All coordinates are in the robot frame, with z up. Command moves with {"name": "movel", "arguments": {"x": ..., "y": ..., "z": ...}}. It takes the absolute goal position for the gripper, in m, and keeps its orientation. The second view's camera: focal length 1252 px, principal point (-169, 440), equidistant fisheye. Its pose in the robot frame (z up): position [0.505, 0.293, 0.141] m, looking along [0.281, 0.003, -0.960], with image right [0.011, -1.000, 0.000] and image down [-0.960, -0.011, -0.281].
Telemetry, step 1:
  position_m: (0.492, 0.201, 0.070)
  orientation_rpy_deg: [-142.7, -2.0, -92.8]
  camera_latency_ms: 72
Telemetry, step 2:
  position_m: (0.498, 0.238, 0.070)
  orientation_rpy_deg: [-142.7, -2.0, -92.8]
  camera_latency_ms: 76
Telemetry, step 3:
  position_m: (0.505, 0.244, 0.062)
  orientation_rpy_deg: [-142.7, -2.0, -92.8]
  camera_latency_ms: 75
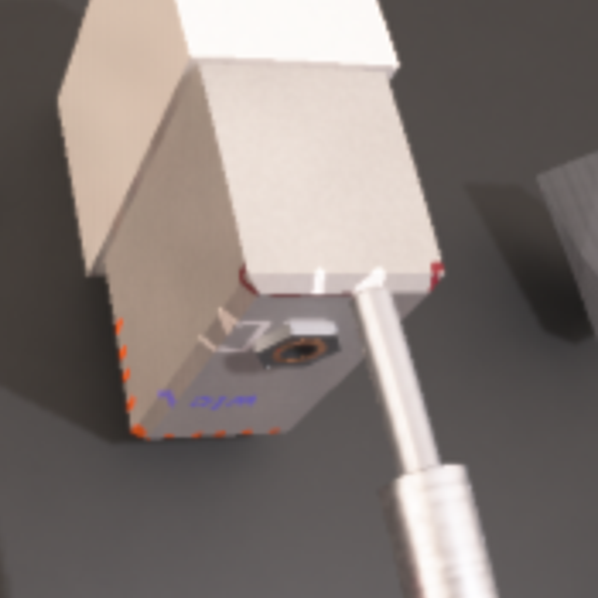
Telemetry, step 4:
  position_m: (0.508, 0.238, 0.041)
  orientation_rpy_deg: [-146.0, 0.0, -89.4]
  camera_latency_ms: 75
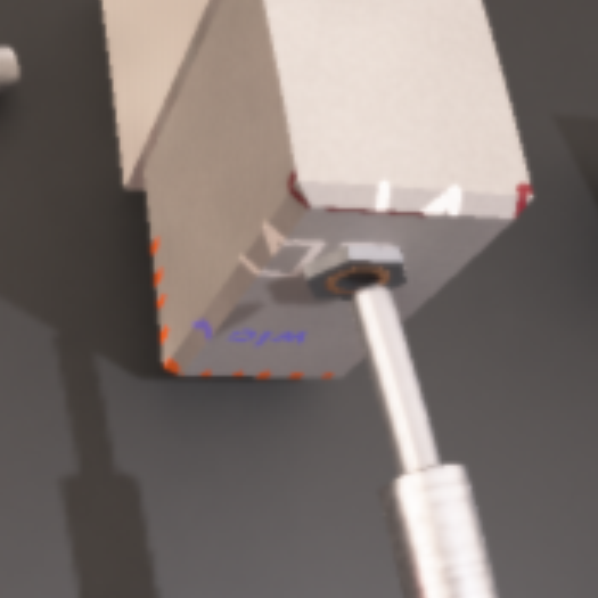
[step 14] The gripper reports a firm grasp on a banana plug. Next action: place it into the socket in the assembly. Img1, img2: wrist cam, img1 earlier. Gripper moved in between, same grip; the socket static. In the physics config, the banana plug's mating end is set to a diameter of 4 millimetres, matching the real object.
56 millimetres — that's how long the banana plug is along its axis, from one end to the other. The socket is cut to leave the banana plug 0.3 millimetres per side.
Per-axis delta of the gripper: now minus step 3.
(0.003, -0.006, -0.021)
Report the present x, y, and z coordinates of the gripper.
(0.508, 0.238, 0.041)
